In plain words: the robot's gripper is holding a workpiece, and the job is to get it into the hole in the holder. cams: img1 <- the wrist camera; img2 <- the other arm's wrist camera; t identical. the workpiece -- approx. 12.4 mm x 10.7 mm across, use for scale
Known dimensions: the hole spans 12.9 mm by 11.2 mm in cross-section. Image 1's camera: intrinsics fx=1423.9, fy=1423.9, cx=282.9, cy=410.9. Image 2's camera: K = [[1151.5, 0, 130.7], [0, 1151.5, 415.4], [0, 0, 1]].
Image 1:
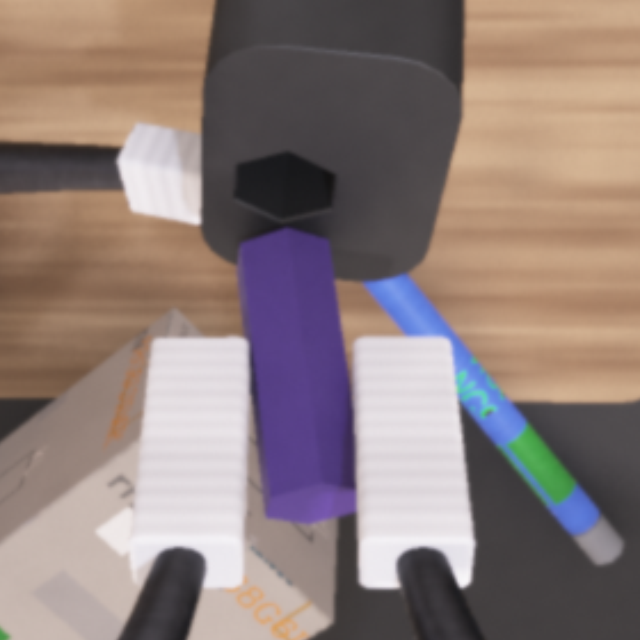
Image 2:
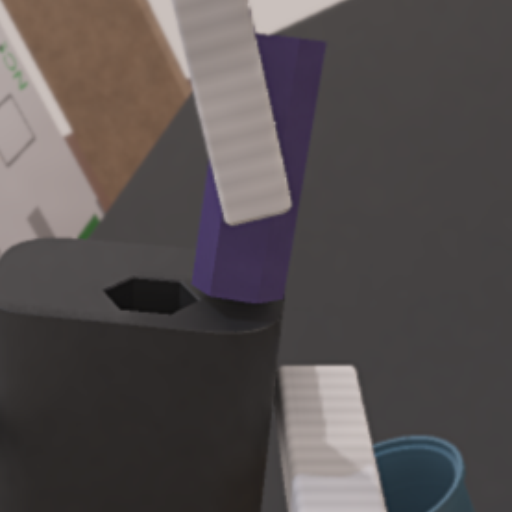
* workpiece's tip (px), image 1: (281, 255)
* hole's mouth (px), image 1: (284, 188)
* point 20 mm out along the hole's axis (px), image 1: (269, 335)
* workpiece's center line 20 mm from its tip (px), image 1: (301, 403)
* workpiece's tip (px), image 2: (237, 291)
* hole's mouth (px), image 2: (151, 294)
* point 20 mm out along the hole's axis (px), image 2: (158, 148)
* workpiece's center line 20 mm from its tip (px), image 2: (260, 138)
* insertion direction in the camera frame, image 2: [-0.04, 0.87, 0.50]
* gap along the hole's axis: 1.4 mm
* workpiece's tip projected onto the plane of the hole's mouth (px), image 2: (236, 301)
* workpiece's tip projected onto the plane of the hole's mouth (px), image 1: (282, 245)
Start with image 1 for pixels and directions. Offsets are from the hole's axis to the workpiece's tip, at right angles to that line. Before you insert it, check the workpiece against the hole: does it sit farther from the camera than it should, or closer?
Farther
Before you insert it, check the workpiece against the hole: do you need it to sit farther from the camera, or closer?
Closer
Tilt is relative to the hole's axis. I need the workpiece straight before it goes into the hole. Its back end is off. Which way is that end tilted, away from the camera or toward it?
Away from the camera.
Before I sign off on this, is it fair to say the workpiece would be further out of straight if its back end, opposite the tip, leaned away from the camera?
Yes
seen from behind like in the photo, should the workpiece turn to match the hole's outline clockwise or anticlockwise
anticlockwise
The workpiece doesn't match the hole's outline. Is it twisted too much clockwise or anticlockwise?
clockwise
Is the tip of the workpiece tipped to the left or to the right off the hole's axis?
left
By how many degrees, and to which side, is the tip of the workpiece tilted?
11° to the left
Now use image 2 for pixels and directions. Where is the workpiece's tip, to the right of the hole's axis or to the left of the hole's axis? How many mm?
11.4 mm right
